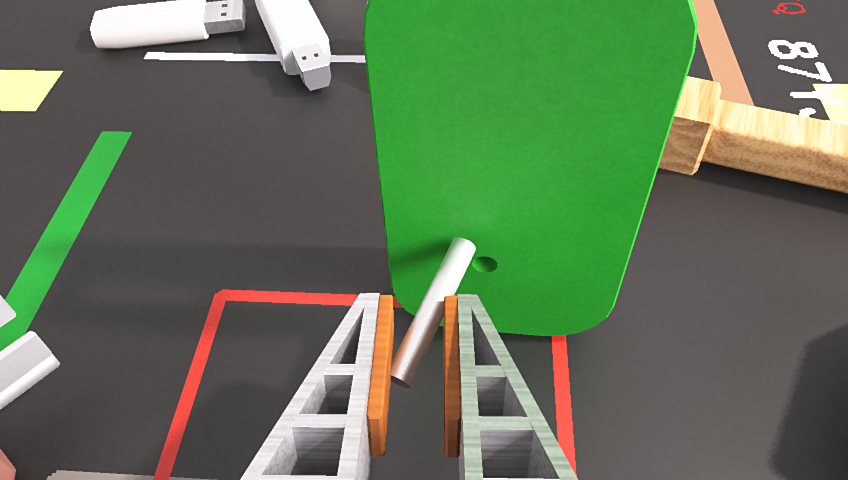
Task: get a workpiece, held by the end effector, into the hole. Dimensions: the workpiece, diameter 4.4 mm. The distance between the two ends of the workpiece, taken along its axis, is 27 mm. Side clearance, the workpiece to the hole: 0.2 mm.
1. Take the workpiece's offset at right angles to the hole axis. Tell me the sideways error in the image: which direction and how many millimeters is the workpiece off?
Left, 4.0 mm

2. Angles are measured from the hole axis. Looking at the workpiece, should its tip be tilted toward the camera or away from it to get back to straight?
away

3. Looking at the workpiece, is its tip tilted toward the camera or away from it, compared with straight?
toward

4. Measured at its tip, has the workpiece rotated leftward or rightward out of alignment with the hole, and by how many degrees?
Rightward, 18°

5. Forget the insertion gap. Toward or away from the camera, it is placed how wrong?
Too much toward the camera

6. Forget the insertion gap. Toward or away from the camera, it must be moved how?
Away from the camera

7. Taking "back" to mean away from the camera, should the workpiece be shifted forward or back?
back
